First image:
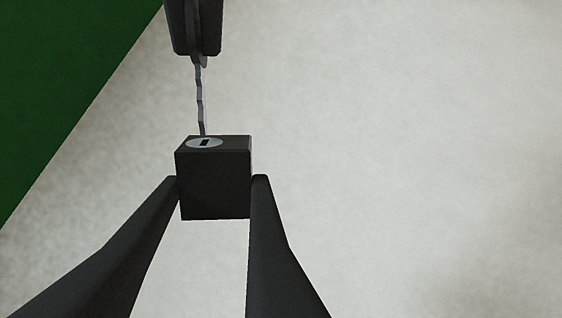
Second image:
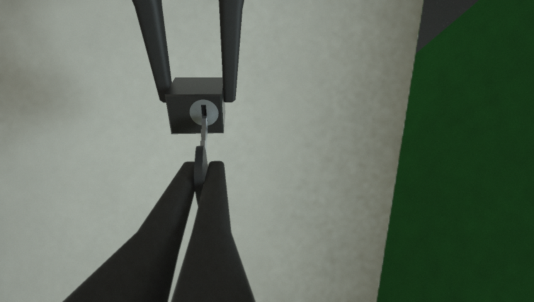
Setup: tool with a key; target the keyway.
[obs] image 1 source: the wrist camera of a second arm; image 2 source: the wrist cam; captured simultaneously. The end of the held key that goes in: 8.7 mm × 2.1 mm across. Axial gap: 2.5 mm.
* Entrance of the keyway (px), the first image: (204, 142)
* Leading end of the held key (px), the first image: (203, 135)
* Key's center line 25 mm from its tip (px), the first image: (199, 72)
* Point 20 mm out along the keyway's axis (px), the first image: (200, 92)
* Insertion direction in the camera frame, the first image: [-0.01, 0.94, 0.33]
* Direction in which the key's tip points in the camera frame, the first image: [0.04, 1.00, 0.08]
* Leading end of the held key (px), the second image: (204, 117)
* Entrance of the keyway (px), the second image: (204, 113)
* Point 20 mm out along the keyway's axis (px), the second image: (200, 130)
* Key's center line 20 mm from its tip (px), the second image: (203, 144)
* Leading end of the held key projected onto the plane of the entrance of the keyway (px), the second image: (205, 115)
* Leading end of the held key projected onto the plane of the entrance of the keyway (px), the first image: (203, 141)
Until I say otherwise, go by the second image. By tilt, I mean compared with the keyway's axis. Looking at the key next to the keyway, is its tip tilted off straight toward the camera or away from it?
Its tip is tilted off toward the camera.
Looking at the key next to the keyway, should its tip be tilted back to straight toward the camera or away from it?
Its tip should be tilted back away from the camera.
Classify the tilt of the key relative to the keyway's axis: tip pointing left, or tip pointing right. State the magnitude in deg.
6.1° left
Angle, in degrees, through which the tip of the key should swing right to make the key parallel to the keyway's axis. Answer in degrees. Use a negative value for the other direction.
6.1
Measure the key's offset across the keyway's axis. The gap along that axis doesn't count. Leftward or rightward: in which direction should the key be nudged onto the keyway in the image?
Leftward
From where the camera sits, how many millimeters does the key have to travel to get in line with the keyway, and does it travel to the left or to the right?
0.9 mm, to the left
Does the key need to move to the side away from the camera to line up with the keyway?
No
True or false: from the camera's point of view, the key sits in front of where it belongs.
False
